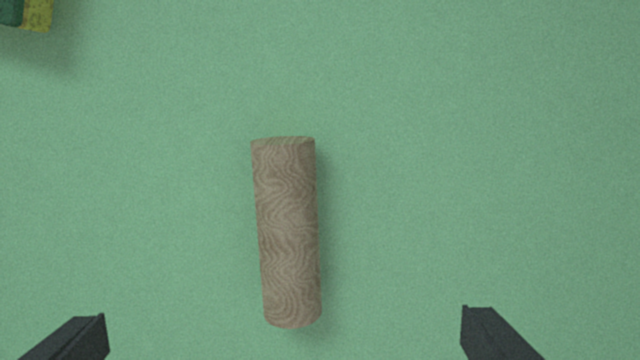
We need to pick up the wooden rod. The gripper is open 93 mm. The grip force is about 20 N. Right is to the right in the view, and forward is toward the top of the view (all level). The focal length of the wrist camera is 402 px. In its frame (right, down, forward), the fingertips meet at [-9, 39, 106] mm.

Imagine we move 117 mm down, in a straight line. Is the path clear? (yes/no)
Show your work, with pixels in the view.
Path of the gripper's tip: [284, 327] to [301, 201]
Height above the table: 111 mm to -6 mm
After 111 mm, a finger hits the table at [390, 192].
Answer: no

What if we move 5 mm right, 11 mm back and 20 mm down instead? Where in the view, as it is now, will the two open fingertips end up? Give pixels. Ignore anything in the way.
[160, 324] and [452, 317]

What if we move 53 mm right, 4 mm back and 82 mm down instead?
[313, 233] and [513, 228]
